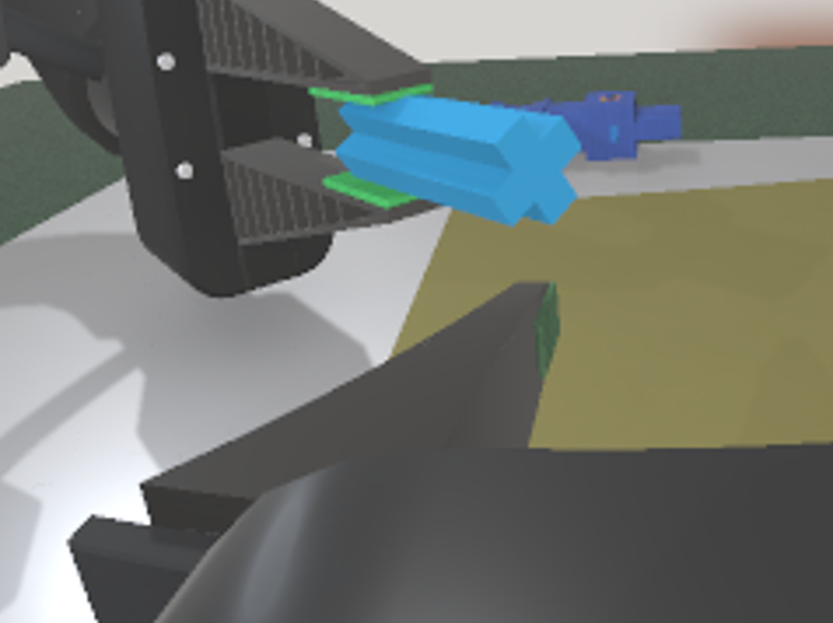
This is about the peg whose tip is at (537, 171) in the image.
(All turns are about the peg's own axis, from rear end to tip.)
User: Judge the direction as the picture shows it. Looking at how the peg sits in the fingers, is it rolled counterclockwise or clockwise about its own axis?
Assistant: Counterclockwise
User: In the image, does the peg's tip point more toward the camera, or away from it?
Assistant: Toward
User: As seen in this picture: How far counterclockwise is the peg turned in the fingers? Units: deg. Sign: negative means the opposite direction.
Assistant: 30
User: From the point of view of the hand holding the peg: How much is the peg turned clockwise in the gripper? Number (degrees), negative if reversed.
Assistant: 30
